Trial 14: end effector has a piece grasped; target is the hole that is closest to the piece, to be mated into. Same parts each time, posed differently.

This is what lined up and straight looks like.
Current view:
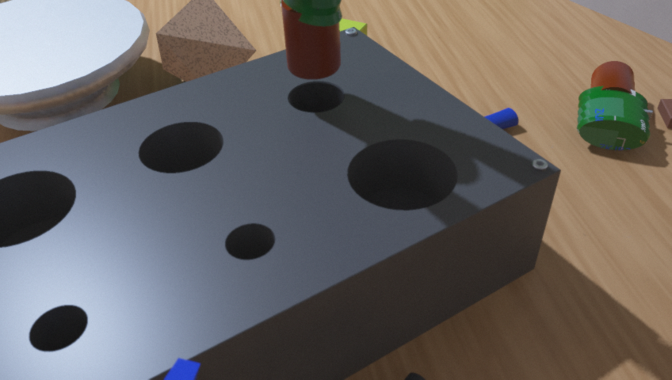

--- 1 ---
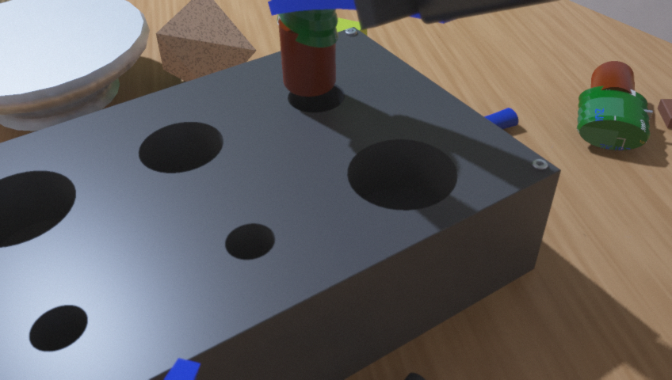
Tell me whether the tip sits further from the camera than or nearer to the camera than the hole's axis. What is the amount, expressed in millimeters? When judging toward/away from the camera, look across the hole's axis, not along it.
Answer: 0 mm
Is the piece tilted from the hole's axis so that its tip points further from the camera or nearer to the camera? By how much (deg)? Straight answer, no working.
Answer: Further, 2°
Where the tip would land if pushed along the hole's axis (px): (310, 97)

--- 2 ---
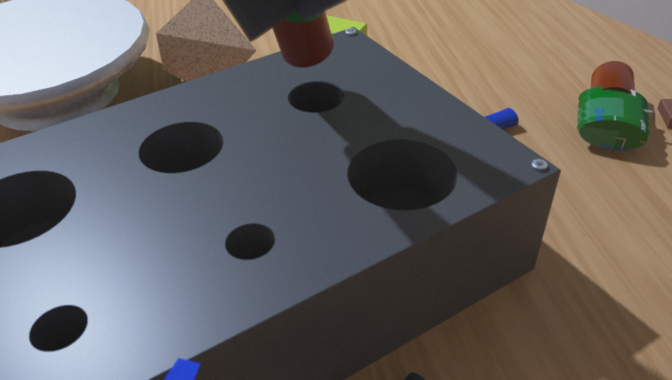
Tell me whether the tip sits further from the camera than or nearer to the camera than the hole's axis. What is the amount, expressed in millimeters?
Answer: Further, 6 mm
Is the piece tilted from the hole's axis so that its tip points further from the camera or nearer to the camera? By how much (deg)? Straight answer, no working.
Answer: Further, 11°
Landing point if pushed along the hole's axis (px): (311, 89)

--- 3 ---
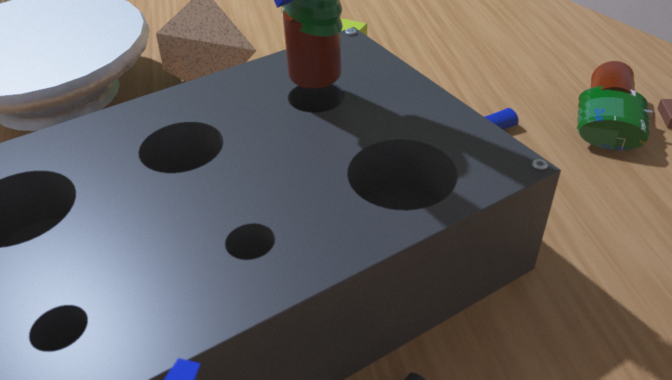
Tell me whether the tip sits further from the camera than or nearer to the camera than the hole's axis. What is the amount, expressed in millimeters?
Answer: Further, 1 mm
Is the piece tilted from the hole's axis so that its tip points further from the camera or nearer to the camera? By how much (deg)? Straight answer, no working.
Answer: 0°
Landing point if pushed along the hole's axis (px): (316, 95)

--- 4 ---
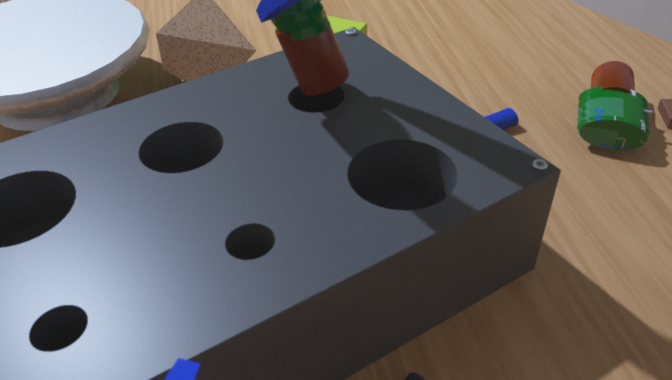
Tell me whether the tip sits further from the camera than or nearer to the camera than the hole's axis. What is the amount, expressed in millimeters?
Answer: Further, 3 mm
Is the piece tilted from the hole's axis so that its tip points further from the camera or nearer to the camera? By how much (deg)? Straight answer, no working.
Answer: Nearer, 10°
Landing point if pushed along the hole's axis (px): (326, 91)

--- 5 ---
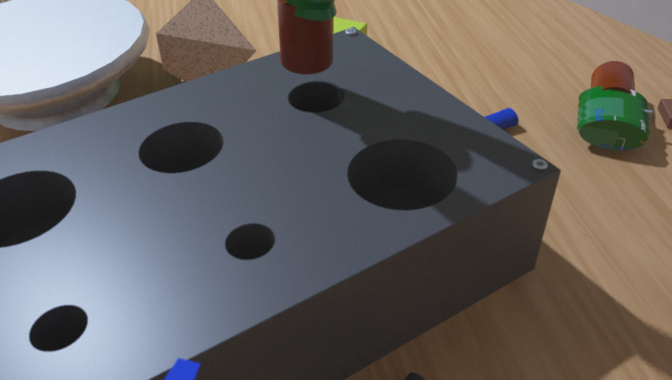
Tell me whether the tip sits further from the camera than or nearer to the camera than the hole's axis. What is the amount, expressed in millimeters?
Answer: Further, 5 mm
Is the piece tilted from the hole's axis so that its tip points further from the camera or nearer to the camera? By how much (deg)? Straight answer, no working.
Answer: Nearer, 2°
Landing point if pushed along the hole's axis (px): (309, 90)

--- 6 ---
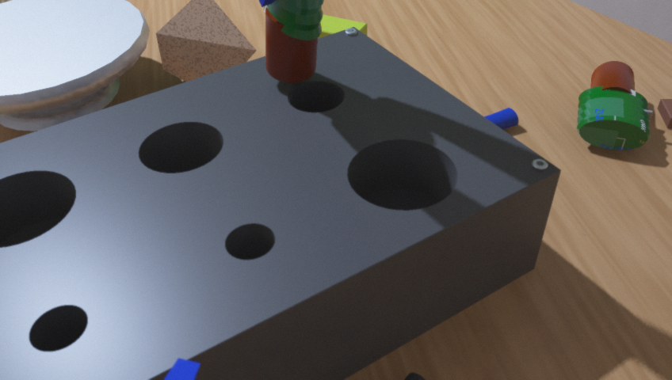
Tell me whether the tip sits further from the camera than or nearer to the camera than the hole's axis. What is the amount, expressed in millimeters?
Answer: Further, 15 mm
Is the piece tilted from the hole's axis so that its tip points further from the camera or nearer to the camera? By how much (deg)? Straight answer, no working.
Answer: Further, 6°
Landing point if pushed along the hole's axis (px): (291, 79)

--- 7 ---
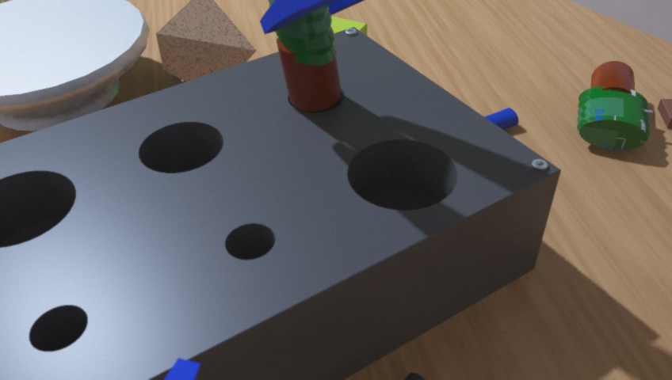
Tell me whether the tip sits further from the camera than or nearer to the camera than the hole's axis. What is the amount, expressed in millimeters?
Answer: Nearer, 3 mm
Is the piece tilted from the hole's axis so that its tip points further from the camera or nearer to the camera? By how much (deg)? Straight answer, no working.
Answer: Further, 4°
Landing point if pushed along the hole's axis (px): (315, 100)
